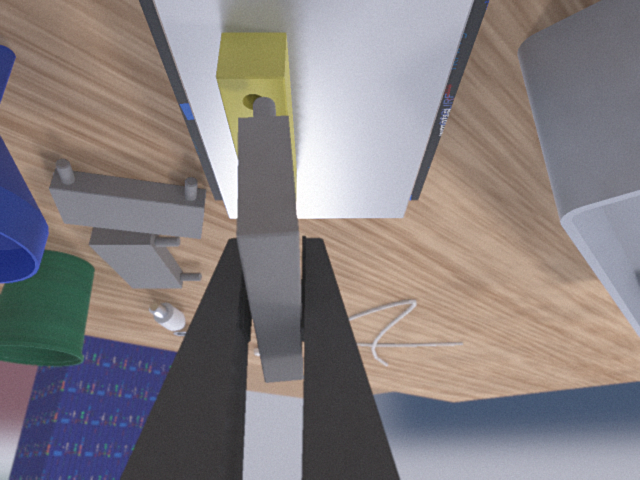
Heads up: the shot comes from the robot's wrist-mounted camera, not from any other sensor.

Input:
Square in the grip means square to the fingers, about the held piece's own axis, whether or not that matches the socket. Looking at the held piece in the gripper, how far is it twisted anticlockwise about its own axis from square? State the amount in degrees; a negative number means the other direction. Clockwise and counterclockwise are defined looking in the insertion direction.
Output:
-1
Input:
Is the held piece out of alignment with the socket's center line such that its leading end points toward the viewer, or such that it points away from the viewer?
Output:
away
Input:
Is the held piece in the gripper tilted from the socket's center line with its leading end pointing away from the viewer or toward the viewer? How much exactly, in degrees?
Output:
away, 12 degrees
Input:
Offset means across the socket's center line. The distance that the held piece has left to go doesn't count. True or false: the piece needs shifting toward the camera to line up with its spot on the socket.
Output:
False
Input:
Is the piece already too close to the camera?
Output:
Yes
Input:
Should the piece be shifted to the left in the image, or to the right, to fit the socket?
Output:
It should be shifted to the left.
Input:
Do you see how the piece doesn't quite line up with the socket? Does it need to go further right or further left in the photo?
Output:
It needs to go further left.
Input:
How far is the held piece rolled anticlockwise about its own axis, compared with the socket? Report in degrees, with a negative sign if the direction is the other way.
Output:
-2
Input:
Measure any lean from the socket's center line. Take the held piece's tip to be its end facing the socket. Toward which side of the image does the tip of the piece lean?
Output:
Left
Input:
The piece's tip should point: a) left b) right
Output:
b
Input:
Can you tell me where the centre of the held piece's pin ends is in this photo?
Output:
(271, 181)
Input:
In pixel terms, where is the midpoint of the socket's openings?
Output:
(264, 161)
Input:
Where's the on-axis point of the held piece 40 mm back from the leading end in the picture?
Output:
(277, 315)
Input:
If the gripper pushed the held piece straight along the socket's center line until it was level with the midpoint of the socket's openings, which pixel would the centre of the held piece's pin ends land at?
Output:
(272, 150)
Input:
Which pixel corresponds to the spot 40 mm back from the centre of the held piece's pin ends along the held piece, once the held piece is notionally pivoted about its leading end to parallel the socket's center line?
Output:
(262, 330)
